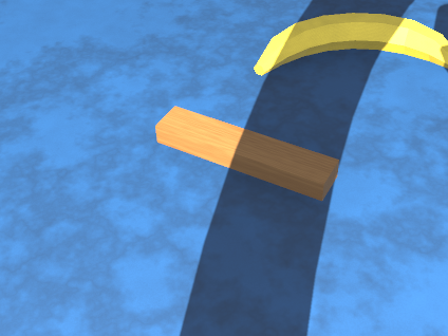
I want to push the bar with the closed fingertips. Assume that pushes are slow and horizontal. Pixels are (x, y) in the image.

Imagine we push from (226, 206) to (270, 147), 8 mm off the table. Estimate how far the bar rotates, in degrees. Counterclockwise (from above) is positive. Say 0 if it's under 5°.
27

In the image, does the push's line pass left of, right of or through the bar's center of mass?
Right of it

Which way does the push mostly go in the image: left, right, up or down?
up
